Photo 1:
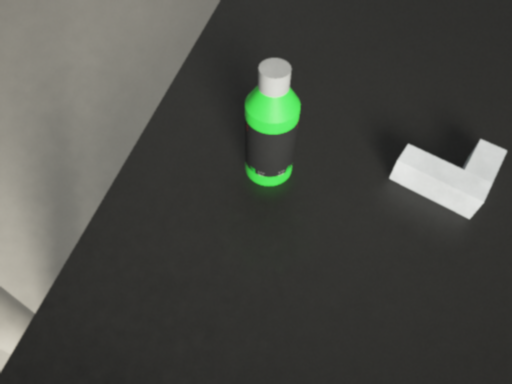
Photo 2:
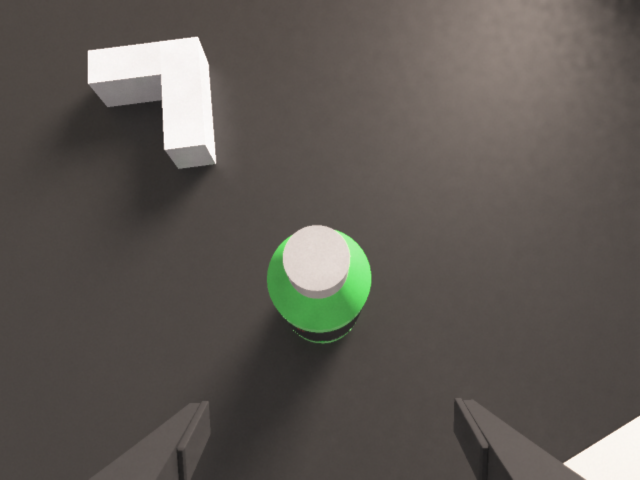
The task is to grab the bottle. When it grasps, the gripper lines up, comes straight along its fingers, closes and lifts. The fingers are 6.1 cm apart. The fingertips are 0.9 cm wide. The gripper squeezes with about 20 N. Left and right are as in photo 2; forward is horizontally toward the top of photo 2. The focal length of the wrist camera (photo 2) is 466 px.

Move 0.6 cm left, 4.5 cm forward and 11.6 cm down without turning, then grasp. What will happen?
It's held firmly, and lifts cleanly.

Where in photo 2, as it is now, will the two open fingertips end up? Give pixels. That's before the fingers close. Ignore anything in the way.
(259, 304) and (377, 303)

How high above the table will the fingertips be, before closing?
8.1 cm

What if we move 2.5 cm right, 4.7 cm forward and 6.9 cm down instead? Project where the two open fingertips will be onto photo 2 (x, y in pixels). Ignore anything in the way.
(317, 285) and (462, 283)

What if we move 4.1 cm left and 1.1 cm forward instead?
(54, 372) and (288, 369)
